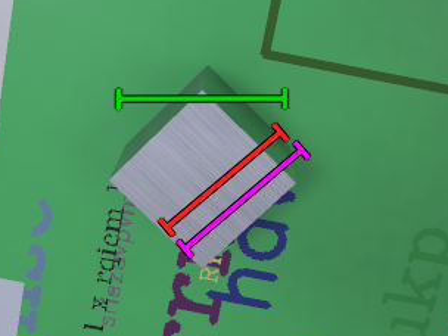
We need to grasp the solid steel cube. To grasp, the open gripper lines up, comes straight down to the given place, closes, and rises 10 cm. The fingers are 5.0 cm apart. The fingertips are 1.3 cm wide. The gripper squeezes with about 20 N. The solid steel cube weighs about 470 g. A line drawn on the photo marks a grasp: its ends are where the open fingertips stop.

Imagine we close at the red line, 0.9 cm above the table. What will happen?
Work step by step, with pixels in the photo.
Open fingertips: [166, 227] and [280, 132]
Way in: clear.
The fingers overlap it by 3.1 cm from their tips.
Width at the pads: 3.8 cm
Once gripped, the pads press on it head-on.
Weight: about 470 g
Center of mass: [205, 162], 1.1 cm horizontally from the middle of where it's gripped
The pads can hold that.
Answer: It's held firmly, and lifts cleanly.
